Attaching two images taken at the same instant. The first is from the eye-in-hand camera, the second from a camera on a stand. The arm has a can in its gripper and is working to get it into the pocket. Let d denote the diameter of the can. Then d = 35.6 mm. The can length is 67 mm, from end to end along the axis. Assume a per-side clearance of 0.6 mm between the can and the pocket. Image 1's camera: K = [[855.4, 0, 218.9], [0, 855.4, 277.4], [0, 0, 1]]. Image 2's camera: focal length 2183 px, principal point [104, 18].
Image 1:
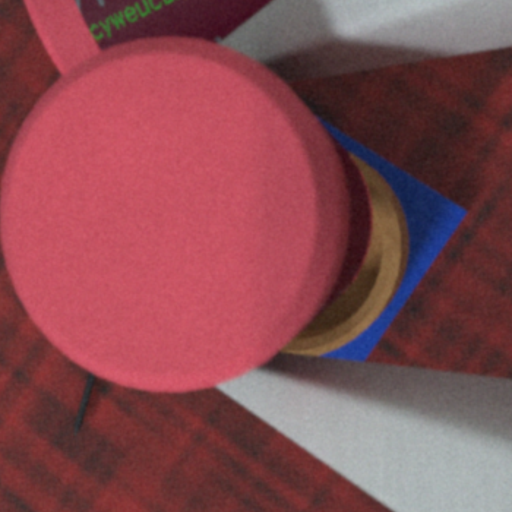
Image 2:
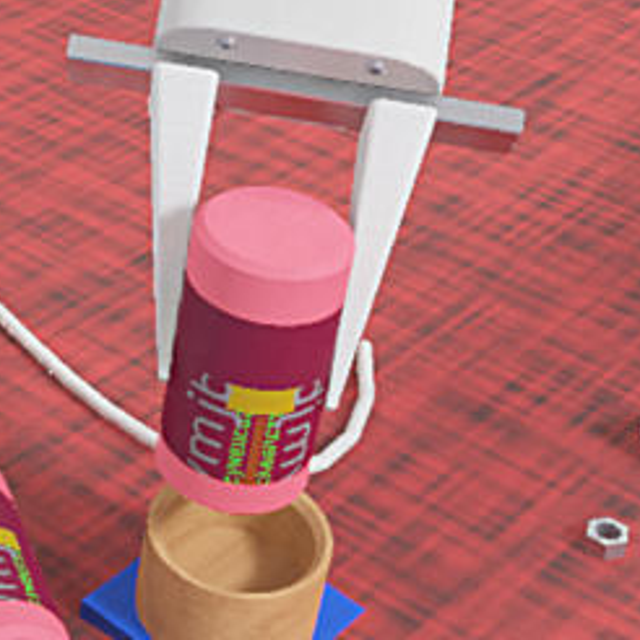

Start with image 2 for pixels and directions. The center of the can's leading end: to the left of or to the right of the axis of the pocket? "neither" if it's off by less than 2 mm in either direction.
Left

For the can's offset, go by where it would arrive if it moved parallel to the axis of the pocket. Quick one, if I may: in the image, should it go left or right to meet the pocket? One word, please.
right

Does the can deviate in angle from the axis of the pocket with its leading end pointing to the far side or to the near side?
Near side

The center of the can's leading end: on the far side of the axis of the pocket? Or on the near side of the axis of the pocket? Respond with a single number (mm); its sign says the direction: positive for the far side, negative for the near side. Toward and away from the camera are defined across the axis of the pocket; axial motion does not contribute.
0.5
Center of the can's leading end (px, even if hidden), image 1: [270, 221]
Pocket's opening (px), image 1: [286, 247]
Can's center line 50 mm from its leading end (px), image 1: [199, 218]
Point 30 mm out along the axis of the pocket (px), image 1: [249, 251]
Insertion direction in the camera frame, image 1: [0.27, -0.06, 0.96]
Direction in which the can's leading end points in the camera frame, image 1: [0.23, -0.06, 0.97]
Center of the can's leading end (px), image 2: [230, 468]
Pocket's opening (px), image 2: [240, 530]
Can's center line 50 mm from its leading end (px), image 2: [263, 291]
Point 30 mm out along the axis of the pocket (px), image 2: [259, 433]
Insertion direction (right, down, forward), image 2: [-0.12, 0.86, 0.50]
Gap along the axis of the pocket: 17.4 mm
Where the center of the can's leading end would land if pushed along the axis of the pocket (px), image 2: [219, 524]
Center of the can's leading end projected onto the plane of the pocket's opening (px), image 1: [290, 222]
